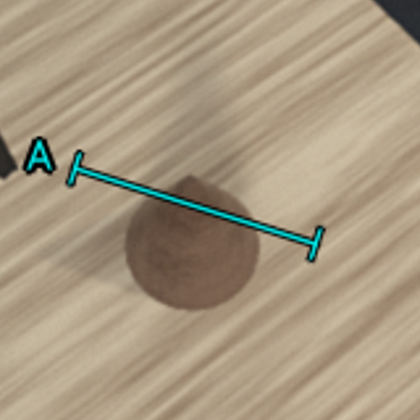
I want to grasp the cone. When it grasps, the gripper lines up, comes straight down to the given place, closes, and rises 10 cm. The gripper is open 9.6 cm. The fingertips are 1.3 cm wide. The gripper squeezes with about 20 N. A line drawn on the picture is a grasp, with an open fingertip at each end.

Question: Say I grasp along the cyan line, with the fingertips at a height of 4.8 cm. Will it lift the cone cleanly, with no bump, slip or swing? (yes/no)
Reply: yes
